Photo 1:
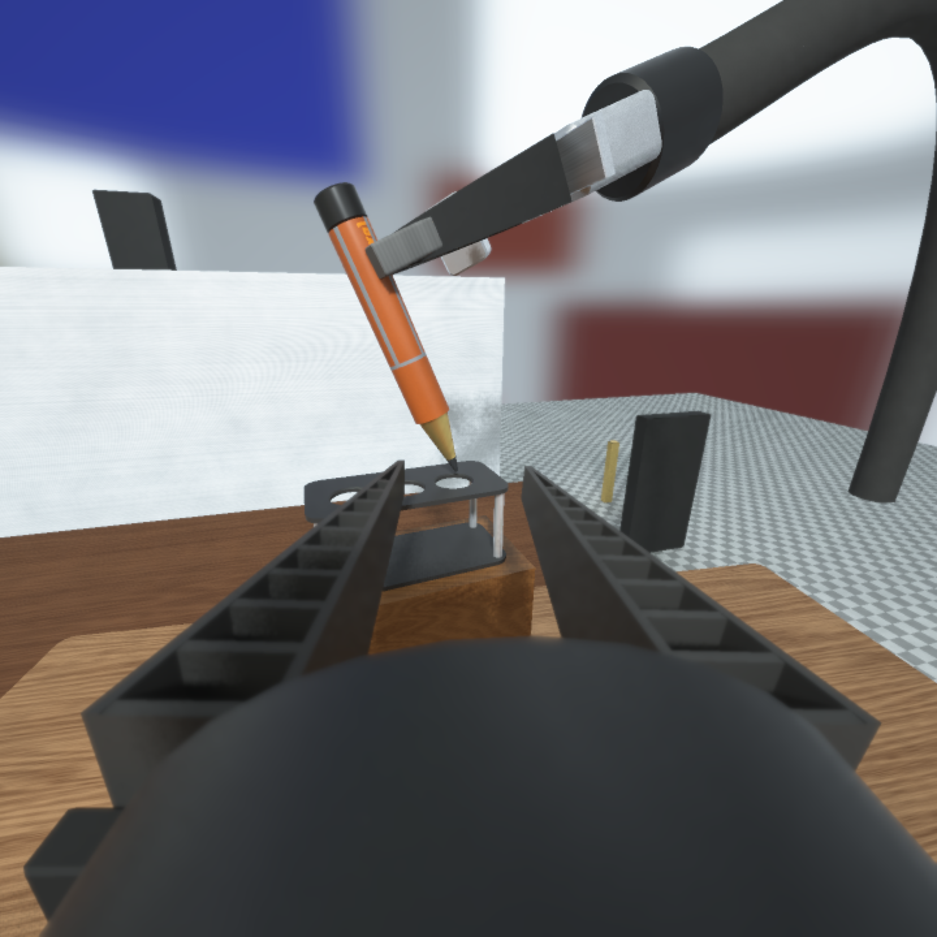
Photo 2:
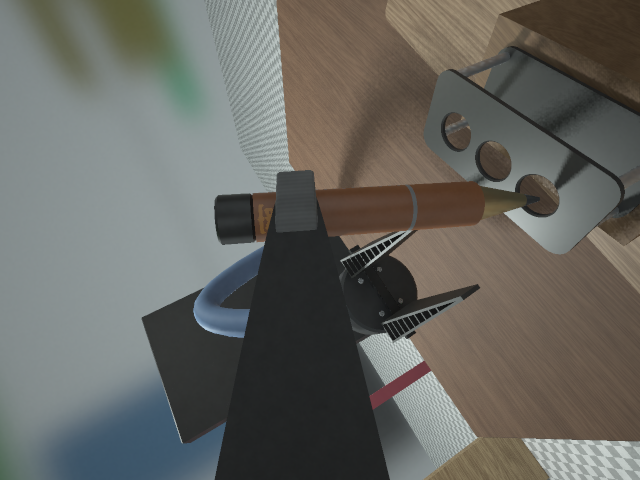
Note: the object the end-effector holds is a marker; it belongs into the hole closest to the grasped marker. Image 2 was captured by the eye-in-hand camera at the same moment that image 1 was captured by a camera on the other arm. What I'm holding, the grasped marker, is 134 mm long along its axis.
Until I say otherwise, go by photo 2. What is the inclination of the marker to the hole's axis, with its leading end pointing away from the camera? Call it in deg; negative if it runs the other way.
-0.8
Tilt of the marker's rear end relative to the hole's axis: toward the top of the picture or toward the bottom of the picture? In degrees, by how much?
up, 21.8°
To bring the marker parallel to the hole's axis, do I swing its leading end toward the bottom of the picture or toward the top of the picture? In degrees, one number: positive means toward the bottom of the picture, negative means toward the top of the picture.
-21.8
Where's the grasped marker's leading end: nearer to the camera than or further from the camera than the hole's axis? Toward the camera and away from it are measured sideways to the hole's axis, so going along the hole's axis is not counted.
nearer
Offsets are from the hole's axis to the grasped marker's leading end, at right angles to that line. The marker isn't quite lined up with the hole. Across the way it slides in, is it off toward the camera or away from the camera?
toward
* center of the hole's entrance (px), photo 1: [453, 480]
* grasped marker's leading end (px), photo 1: [456, 470]
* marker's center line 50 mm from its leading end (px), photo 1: [417, 382]
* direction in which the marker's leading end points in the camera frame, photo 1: [0.37, 0.86, 0.34]
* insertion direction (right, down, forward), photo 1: [0.00, 0.94, 0.35]
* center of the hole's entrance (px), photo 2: [535, 196]
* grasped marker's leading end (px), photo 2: [538, 199]
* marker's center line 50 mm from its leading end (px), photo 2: [430, 206]
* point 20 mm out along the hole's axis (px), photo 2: [503, 214]
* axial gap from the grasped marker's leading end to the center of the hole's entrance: 4 mm
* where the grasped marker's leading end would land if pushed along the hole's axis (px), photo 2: [544, 195]
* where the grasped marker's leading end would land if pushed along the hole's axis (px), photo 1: [456, 477]
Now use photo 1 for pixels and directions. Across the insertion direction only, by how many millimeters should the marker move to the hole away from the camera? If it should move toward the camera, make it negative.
-4 mm
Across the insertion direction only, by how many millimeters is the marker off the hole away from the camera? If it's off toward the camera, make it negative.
+4 mm
